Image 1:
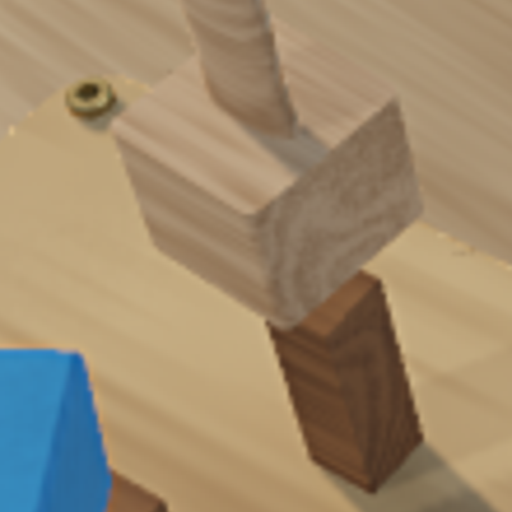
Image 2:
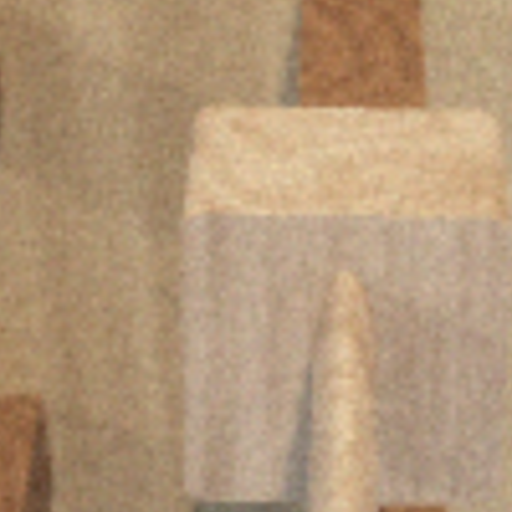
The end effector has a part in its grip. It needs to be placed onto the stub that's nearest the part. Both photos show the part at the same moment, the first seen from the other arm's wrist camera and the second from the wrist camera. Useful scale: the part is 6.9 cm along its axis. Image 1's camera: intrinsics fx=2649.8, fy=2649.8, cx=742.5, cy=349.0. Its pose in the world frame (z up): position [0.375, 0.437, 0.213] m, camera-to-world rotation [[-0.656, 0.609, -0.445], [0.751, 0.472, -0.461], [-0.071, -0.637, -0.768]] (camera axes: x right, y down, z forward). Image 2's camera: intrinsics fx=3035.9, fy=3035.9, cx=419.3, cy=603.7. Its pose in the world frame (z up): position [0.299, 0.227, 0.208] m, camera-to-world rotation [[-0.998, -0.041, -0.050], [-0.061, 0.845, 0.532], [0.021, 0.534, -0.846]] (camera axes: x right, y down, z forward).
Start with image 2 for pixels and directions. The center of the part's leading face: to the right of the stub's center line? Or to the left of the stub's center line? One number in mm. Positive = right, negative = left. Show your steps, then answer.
Leading end at (345,246), stub at (366,177)
Gap along the axis ≈ 9.3 mm
Pushed straight on, it lands at (345,178)
Its miss has a component of 21.1 px left
Scale that way ≈ 17.0 px/mm
Offset = 21.1 / 17.0 = 1.2 mm
Answer: -1.2
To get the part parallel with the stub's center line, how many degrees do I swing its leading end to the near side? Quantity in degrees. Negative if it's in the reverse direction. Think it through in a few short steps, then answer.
If it were straight, the part would be seen about 26° from end-on
It's seen about 26° from end-on
Its rear end leans 26 - 26 = 0°
Answer: 0
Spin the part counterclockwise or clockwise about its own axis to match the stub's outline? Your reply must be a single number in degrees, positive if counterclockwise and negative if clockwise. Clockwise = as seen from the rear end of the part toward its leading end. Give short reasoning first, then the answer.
Across its leading end, its midline runs from (194,244) to (495,249)
Matched to the stub, that would run from (195,254) to (495,238)
So it's rolled about 5° clockwise
Answer: 5
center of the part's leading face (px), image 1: (289,227)
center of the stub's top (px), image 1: (320,290)
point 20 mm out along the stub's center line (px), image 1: (272,128)
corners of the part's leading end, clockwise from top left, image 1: (146,244), (290,125), (431,209), (287,335)
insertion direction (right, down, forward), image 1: [0.07, 0.64, 0.77]
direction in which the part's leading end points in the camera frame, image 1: [0.07, 0.64, 0.77]
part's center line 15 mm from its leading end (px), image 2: (344,371)
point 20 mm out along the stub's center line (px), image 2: (368,332)
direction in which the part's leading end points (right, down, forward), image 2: [-0.02, -0.53, 0.85]
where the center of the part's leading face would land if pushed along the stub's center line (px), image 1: (310,299)
